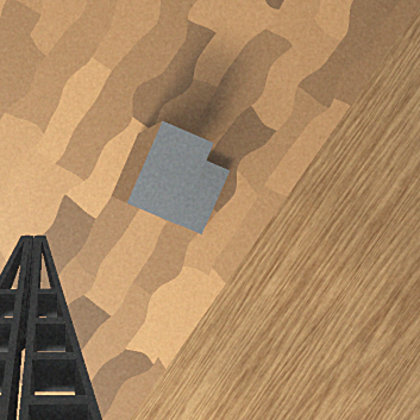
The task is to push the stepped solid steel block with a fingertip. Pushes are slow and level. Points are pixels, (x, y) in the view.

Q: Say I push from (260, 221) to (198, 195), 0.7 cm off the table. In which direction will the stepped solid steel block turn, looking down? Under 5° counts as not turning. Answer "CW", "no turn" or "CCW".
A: no turn

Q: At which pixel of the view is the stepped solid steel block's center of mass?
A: (160, 176)

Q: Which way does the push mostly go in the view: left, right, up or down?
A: left
